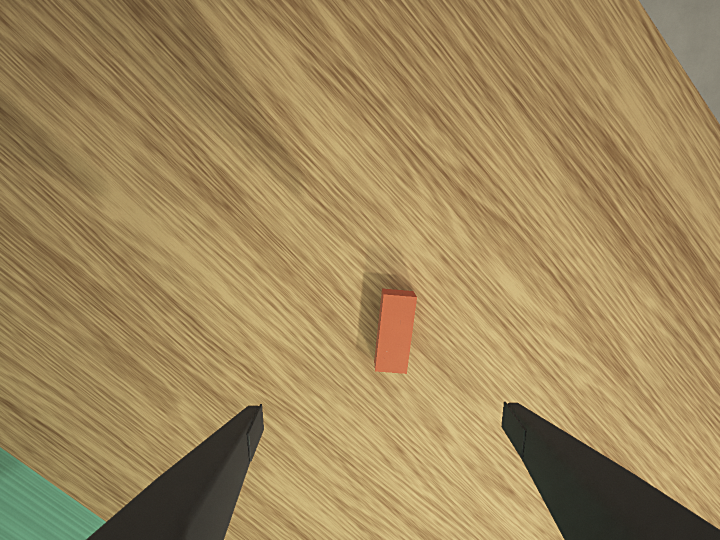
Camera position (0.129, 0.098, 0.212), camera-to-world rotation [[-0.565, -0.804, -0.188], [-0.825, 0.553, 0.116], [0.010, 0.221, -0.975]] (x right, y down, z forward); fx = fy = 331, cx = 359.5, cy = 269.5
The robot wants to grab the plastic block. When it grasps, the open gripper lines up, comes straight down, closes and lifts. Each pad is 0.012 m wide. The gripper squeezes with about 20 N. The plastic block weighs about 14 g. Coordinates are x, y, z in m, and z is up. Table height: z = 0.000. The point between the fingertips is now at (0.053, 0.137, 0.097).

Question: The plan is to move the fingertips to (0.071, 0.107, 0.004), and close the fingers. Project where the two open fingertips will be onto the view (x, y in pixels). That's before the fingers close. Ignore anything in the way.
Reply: (322, 279) and (468, 278)

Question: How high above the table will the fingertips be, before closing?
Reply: 0.004 m

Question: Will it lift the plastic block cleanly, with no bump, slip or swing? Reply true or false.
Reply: false

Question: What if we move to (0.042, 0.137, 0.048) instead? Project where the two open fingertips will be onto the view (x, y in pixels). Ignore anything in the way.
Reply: (300, 372) and (473, 371)

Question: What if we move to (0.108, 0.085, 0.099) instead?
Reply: (281, 227) and (560, 225)

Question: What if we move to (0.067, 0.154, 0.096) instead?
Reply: (206, 411) and (446, 408)

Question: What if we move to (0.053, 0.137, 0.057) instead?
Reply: (284, 366) and (469, 364)

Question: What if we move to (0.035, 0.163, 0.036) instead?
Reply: (275, 392) and (435, 390)

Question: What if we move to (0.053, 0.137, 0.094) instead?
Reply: (265, 411) and (498, 408)

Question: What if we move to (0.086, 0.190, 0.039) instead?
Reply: (180, 354) and (348, 352)

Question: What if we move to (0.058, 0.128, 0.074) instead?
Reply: (285, 364) and (493, 362)
